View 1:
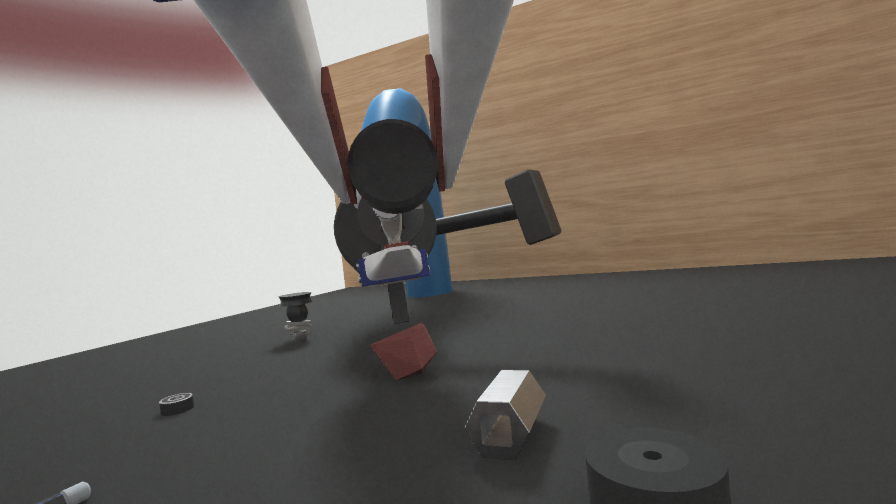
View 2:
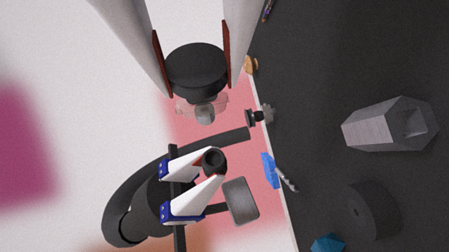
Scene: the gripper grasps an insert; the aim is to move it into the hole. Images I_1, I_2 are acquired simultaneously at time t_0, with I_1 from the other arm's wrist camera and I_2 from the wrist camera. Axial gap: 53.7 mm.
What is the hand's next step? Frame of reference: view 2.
Move the insert 4.9 mm nearer to the camera. Then guide it straight in.

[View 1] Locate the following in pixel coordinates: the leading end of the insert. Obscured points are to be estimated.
[387, 203]

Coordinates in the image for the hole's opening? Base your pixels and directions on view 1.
[395, 179]

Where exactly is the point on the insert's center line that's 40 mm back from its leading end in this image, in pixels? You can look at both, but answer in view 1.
[391, 213]

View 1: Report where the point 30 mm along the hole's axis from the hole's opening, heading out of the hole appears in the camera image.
[397, 194]

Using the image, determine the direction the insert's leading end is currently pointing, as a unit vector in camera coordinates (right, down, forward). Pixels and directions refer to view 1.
[0.08, -0.03, -1.00]

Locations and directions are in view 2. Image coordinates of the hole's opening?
[213, 157]

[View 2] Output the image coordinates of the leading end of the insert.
[205, 117]

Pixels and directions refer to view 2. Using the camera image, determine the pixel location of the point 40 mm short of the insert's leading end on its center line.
[198, 75]

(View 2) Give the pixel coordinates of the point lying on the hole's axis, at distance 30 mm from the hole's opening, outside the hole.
[210, 140]

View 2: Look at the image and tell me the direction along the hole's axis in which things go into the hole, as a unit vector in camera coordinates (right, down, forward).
[0.04, 0.55, 0.83]

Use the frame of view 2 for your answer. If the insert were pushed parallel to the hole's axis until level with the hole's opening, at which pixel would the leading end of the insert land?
[212, 153]

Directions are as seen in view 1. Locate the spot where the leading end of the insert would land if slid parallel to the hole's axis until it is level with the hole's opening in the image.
[379, 180]
